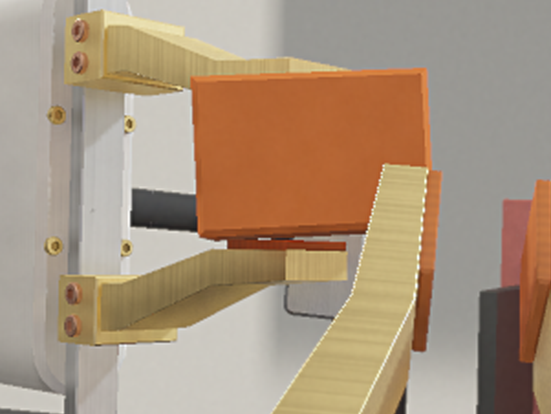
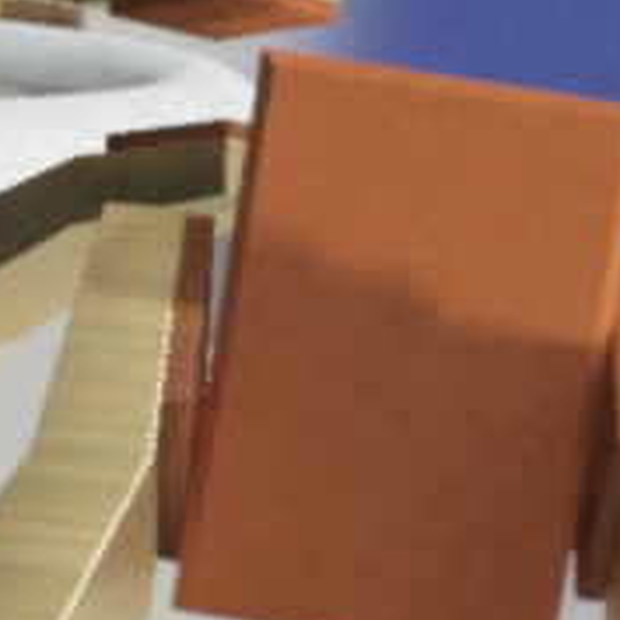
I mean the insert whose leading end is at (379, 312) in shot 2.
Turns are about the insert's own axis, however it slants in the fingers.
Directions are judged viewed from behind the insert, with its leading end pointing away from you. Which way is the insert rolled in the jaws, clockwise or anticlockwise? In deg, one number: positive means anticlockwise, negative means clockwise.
-4
